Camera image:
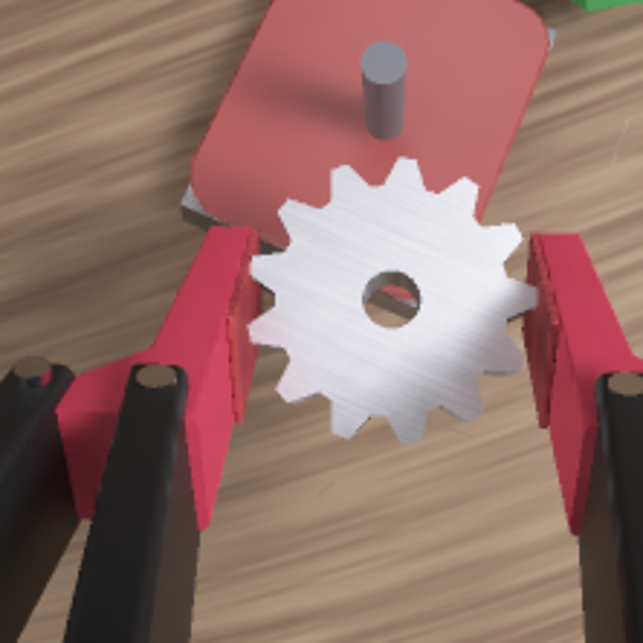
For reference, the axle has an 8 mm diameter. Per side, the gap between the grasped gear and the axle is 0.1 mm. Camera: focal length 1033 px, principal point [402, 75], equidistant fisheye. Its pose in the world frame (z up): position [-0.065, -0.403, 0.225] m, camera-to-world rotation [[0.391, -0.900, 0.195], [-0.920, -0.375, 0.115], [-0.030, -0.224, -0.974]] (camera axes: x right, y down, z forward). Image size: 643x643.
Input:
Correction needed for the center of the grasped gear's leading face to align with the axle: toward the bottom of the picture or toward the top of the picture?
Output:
up

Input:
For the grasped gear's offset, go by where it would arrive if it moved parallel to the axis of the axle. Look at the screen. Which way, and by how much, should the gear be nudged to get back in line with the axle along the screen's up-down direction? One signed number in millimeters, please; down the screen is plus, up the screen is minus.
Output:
-43.9 mm

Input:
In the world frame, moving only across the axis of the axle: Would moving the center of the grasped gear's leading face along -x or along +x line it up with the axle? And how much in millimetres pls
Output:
+x, 39.6 mm

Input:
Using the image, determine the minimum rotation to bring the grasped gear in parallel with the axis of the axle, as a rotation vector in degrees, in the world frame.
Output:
[0, 0, 0]

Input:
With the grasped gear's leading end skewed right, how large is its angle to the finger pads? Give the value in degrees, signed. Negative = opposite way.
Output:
0

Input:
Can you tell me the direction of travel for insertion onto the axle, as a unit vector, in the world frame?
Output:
[-0.11, 0.00, -0.99]

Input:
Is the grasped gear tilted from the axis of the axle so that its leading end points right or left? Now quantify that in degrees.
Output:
0°

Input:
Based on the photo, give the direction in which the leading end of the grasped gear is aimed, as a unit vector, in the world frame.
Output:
[-0.11, 0.00, -0.99]
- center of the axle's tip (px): [383, 62]
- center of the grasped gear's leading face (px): [391, 311]
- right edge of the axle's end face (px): [406, 62]
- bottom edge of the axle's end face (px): [383, 84]
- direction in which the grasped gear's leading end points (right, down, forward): [-0.01, 0.32, 0.95]
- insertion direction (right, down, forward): [-0.01, 0.32, 0.95]
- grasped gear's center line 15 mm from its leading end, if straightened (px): [391, 301]
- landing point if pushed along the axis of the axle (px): [391, 315]
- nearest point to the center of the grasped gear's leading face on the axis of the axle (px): [383, 48]
